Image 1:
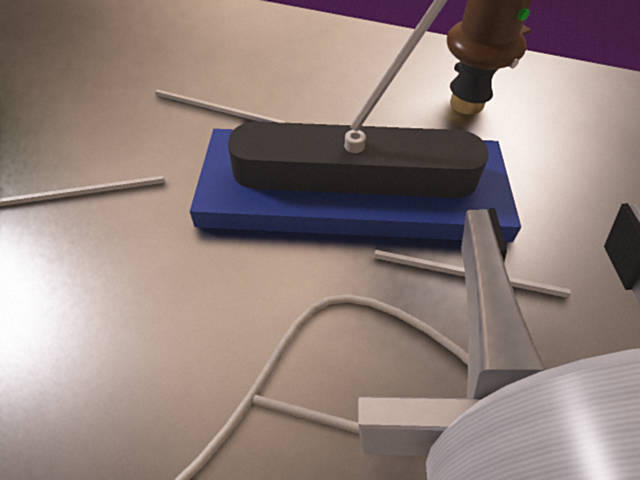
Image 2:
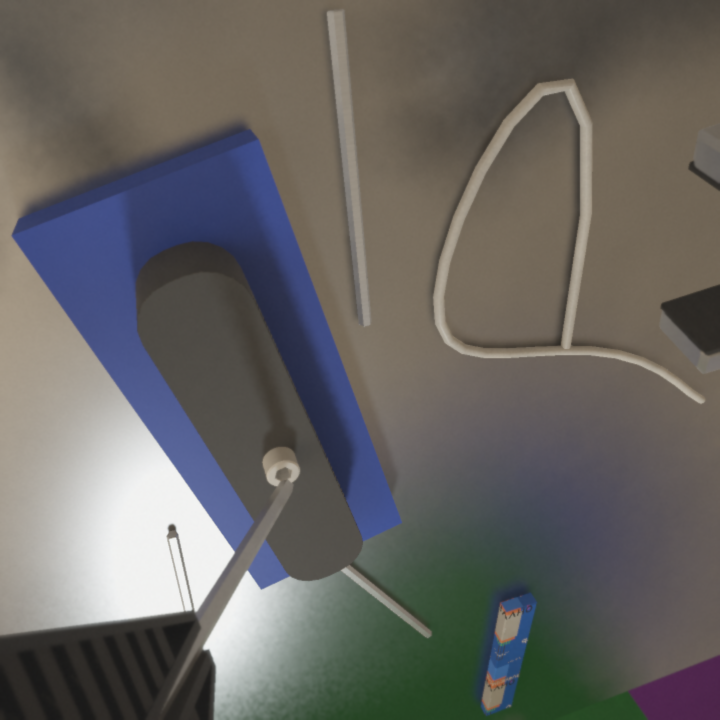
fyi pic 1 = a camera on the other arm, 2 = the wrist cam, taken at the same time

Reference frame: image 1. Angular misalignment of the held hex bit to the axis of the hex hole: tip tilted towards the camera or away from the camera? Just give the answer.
Towards
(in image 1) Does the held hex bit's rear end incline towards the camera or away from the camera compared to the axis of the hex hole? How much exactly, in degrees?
19.7° away
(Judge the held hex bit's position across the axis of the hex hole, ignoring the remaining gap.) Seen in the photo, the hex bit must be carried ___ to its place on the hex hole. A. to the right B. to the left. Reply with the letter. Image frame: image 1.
A
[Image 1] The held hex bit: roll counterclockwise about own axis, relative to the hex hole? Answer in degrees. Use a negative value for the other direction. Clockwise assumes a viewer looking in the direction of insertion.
0.0
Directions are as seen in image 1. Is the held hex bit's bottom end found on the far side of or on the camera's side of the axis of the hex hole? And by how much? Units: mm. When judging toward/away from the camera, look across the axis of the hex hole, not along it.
0.3 mm to the far side
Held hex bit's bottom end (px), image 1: [353, 129]
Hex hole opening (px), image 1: [355, 135]
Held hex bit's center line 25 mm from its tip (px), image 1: [388, 78]
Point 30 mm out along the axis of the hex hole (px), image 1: [361, 74]
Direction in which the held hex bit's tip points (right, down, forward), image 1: [-0.51, 0.69, 0.51]
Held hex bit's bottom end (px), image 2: [286, 486]
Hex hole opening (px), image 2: [283, 474]
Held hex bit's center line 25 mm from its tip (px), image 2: [259, 530]
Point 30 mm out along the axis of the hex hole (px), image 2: [313, 566]
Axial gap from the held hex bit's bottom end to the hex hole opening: 3.2 mm
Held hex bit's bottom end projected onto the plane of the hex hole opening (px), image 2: [283, 477]
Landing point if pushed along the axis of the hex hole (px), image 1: [353, 135]
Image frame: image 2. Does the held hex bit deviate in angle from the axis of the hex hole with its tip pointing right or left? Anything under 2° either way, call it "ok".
Right
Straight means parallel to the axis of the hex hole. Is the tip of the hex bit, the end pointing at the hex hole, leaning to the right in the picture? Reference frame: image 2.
Yes
